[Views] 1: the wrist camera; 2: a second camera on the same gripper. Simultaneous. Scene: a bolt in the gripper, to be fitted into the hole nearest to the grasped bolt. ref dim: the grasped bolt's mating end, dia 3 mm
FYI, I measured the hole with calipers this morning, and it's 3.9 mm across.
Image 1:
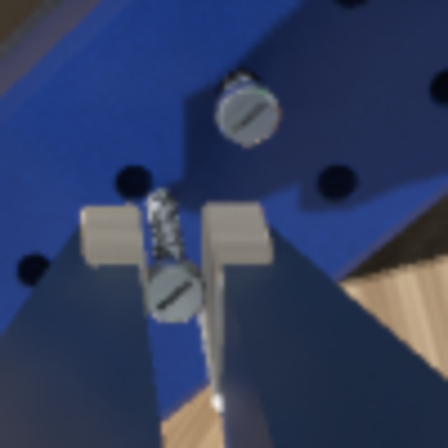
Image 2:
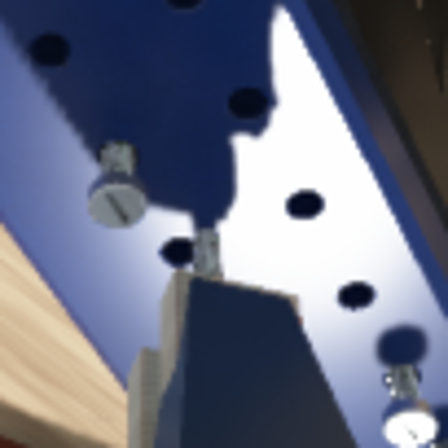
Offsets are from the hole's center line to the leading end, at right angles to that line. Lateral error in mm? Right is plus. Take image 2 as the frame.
2.9 mm
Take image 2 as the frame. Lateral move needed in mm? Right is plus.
-2.9 mm
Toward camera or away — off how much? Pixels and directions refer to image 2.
1.8 mm toward the camera.
